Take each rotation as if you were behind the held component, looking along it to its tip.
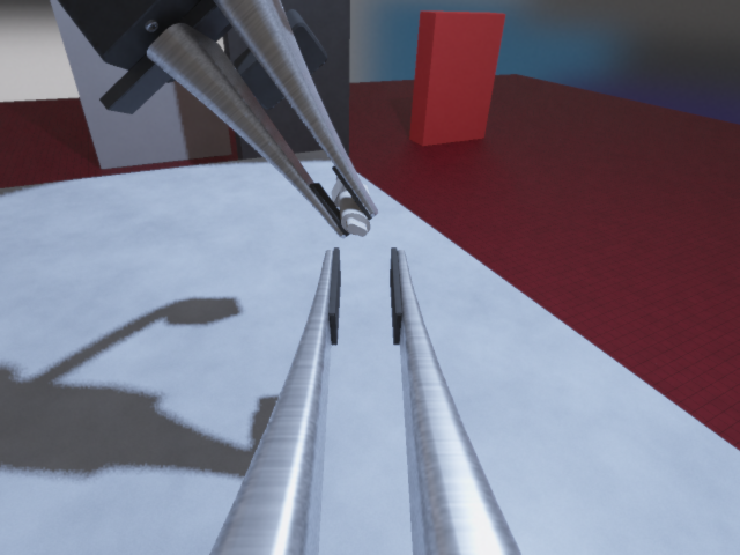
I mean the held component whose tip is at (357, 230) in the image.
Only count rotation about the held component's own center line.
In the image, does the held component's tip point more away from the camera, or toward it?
toward
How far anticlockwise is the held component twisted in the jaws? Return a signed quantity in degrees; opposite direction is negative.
-25
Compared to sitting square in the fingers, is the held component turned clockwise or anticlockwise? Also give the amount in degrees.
25° clockwise
